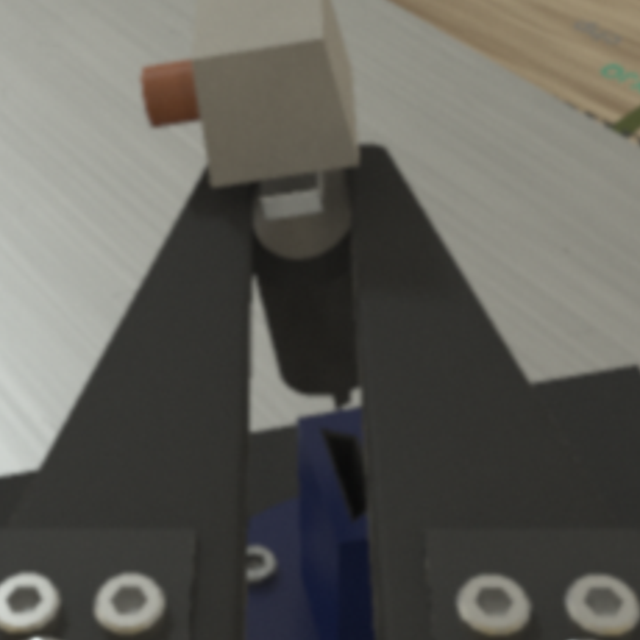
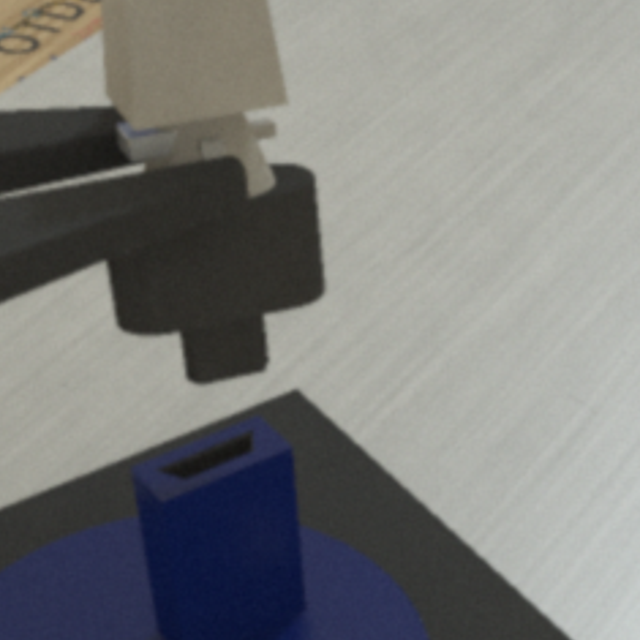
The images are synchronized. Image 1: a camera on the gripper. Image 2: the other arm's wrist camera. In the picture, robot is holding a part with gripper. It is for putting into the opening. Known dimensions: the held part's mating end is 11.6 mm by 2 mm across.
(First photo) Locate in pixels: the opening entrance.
(352, 470)
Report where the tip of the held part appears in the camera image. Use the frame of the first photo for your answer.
(342, 376)
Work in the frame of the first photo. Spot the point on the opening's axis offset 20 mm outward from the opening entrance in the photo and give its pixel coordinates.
(352, 349)
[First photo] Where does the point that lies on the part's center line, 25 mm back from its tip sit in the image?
(304, 212)
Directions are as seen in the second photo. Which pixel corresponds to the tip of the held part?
(230, 376)
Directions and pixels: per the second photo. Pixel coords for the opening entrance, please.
(211, 457)
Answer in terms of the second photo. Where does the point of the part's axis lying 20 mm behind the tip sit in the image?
(212, 232)
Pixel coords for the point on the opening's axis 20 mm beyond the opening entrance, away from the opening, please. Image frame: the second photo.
(196, 334)
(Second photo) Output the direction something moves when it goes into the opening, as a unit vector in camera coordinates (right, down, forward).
[0.01, 0.73, 0.69]
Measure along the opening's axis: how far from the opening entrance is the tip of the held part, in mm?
11.7 mm
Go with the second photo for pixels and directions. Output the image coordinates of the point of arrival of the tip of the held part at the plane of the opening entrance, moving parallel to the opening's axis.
(238, 446)
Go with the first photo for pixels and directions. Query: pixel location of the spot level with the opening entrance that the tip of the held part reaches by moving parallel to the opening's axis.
(343, 445)
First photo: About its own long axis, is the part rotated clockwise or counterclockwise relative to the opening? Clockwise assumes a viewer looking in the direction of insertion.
Clockwise
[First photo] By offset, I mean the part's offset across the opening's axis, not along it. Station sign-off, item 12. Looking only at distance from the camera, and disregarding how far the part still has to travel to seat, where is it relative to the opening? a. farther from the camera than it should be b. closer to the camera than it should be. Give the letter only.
a
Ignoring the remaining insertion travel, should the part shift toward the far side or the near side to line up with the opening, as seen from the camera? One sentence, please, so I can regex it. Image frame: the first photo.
It should shift toward the near side.
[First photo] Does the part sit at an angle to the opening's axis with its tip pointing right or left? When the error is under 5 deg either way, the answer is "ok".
Right
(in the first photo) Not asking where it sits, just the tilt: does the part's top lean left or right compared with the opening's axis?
Left
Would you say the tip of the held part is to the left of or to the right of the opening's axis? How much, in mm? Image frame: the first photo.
1.1 mm left
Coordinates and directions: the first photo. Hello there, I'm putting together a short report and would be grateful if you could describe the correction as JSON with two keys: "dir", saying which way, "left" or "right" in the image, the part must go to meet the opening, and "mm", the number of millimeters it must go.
{"dir": "right", "mm": 1.1}
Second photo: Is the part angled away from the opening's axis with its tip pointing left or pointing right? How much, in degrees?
1 deg right
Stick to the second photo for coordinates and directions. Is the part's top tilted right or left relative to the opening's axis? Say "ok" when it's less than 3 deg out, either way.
ok
